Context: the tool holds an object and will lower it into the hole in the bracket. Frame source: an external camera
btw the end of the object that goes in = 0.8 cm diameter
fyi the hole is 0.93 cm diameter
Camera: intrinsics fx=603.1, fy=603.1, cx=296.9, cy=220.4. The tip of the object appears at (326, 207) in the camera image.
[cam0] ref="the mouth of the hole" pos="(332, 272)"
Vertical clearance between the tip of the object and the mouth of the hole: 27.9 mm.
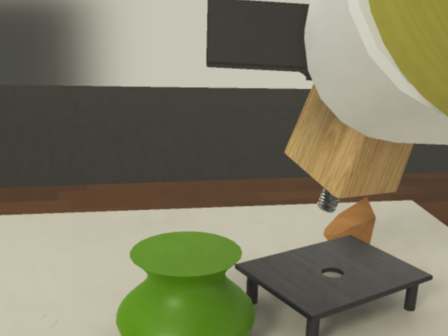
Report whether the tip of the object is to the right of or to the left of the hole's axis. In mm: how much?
left, 4.9 mm
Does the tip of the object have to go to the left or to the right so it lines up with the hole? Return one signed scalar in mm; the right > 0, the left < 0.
4.9
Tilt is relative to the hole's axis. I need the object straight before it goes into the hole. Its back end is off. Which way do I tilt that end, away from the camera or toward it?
Away from the camera.
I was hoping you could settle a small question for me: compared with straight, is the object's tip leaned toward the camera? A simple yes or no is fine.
No
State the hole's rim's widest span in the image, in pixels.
22 px
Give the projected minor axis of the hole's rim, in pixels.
10 px
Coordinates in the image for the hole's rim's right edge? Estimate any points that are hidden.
(343, 273)
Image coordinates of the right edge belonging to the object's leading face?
(335, 210)
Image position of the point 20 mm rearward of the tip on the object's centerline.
(343, 164)
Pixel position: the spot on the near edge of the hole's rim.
(332, 277)
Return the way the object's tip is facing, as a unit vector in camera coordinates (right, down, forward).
[-0.31, 0.82, 0.49]
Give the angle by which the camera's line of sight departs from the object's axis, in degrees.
63 deg
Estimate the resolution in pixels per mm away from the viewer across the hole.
1.0
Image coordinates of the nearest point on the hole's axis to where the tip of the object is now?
(338, 209)
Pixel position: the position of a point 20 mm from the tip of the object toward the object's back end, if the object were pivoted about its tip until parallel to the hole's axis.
(330, 158)
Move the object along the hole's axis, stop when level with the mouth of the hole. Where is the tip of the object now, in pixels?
(320, 270)
